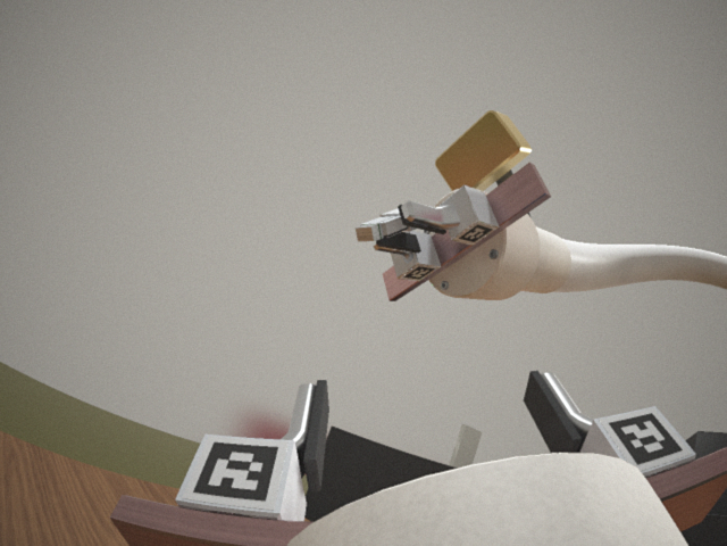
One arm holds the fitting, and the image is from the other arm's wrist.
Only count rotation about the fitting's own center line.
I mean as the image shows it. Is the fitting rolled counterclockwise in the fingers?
no
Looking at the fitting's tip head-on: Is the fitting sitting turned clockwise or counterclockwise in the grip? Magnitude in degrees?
clockwise, 30°
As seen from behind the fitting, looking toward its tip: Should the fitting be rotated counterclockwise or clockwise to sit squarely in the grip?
clockwise
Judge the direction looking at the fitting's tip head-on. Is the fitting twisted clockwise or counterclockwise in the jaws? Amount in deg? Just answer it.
clockwise, 30°
